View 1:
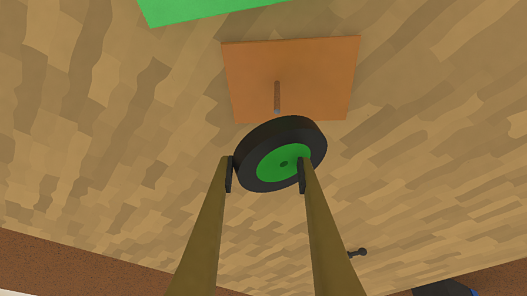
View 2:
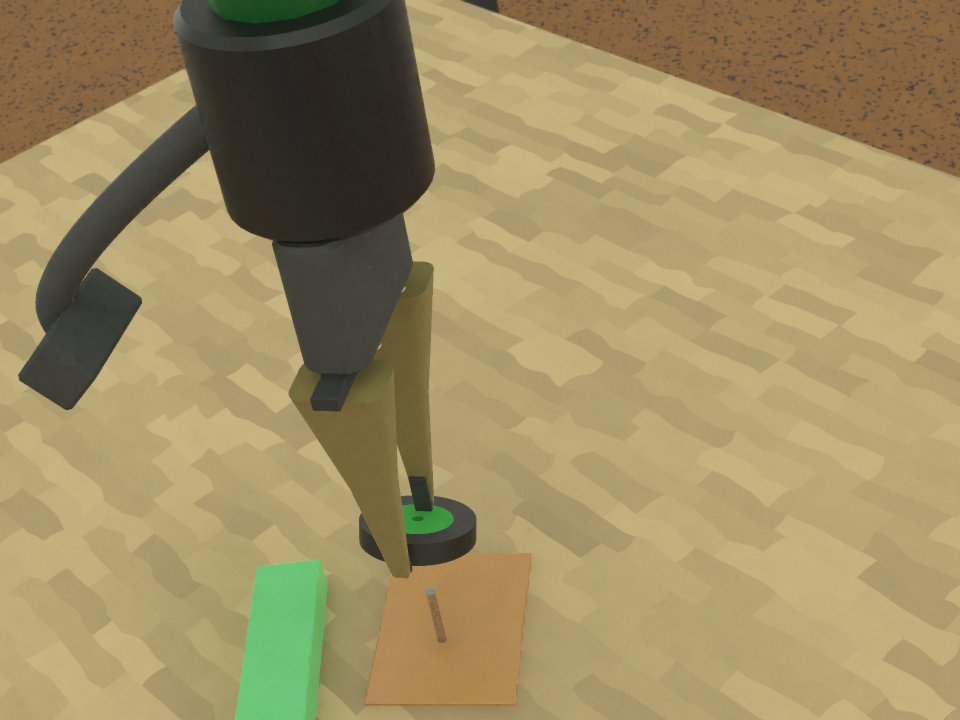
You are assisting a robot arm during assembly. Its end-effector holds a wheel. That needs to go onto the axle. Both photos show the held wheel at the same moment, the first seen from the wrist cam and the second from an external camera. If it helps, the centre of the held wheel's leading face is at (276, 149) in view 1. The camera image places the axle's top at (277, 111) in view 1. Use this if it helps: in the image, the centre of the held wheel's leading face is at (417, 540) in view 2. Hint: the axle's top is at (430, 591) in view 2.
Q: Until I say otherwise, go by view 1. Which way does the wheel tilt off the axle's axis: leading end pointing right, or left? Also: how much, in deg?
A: Left, 22°

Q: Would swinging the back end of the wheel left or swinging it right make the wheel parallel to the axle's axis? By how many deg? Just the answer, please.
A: Left, 22°

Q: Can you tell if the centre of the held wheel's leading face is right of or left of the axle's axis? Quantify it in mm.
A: Left, 0.3 mm

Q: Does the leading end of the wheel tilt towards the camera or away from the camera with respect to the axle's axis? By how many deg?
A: Towards, 6°

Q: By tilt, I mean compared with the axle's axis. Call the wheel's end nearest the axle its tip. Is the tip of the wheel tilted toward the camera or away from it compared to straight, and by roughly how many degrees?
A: Toward the camera, 6°
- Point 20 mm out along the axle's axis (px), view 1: (277, 134)
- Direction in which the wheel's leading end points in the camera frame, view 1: [-0.35, -0.72, 0.60]
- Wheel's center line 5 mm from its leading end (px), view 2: (417, 529)
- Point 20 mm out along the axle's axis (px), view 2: (422, 559)
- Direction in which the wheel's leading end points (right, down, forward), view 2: [-0.01, 0.95, 0.32]
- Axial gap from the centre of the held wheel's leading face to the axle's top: 31.5 mm
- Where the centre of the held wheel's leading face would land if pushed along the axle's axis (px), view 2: (430, 592)
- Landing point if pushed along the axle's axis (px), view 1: (276, 112)

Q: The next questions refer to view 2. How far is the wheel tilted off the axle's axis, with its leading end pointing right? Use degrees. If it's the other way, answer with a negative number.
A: -13

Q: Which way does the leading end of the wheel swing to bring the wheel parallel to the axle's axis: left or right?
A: Right
